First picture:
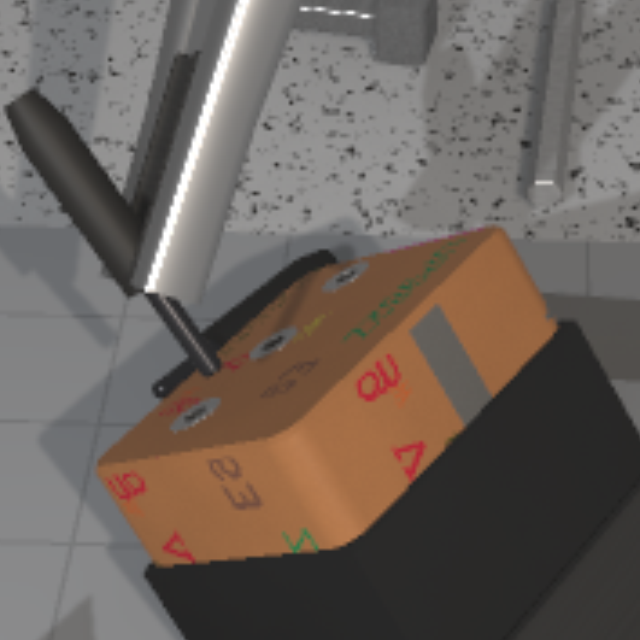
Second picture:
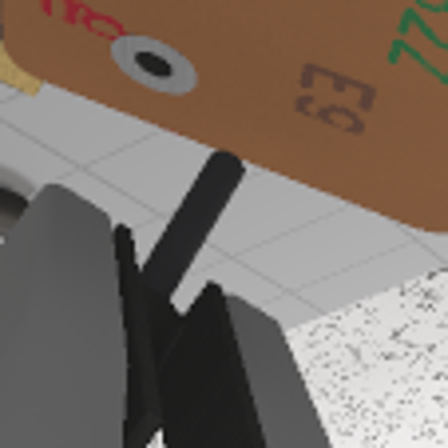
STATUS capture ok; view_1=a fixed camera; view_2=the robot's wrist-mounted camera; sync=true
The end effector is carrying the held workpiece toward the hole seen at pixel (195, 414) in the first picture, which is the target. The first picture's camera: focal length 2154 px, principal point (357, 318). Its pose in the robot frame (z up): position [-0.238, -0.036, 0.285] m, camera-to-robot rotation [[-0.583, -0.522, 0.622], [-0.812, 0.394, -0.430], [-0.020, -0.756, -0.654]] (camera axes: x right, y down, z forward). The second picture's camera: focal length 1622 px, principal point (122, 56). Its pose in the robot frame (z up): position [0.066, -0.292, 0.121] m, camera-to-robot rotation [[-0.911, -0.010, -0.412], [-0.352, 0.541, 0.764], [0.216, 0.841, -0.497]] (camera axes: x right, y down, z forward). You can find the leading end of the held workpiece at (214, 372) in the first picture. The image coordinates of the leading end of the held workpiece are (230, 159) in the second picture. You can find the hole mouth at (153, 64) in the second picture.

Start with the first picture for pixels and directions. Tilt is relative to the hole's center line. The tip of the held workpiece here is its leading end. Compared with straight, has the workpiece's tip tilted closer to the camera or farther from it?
Closer to the camera.
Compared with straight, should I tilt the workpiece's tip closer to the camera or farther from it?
Farther from the camera.
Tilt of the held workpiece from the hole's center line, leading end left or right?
right
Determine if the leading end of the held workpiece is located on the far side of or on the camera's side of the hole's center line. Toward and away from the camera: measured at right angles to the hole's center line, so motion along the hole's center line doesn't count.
camera's side
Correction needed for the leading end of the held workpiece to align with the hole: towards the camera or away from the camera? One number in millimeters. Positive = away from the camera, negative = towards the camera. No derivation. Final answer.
+9.4
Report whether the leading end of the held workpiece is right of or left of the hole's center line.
right
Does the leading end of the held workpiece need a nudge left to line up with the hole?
yes
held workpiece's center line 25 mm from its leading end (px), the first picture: (125, 247)
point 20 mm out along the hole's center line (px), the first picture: (133, 315)
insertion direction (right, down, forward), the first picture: [0.49, 0.83, 0.27]
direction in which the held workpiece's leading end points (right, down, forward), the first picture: [0.56, 0.81, 0.18]
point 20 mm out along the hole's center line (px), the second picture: (76, 224)
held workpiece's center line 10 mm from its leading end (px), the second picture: (183, 237)
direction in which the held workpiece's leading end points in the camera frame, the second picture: [0.50, -0.73, 0.47]
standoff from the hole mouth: 6.9 mm
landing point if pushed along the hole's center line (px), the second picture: (254, 104)
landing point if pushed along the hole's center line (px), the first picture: (236, 407)
